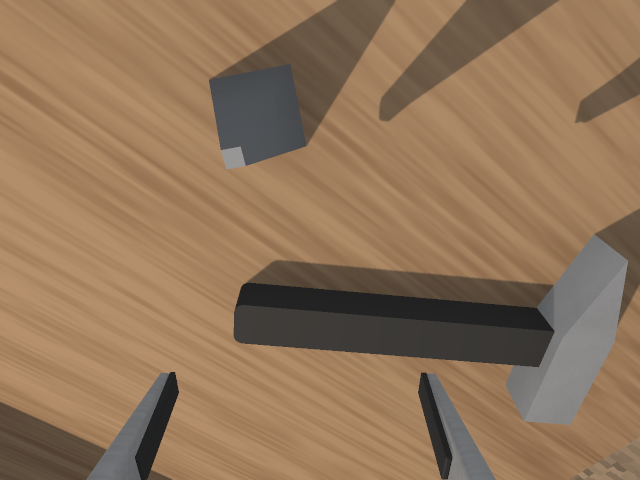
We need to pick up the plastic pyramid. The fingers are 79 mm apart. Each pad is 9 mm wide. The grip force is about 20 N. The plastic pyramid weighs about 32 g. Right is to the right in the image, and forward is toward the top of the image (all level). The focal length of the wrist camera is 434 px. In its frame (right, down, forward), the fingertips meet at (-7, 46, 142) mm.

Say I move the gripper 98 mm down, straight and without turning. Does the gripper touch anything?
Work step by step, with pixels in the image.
Path of the gripper's tip: (298, 382) to (305, 243)
Height above the table: 93 mm to -5 mm
After 94 mm, a finger hits the table at (384, 240).
Answer: Yes.
